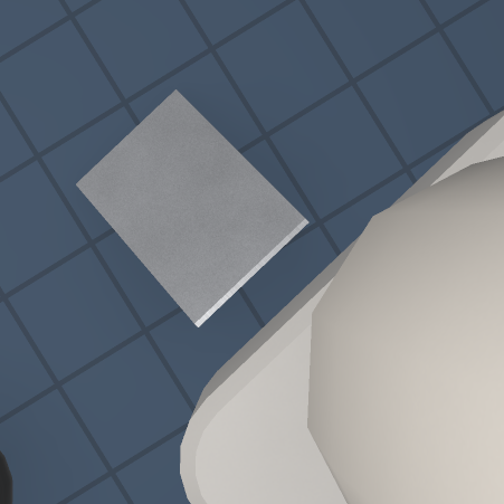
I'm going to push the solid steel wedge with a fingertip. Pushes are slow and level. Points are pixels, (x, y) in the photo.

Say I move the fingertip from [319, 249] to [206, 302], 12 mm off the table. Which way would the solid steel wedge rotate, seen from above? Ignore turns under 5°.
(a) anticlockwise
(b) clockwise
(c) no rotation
b
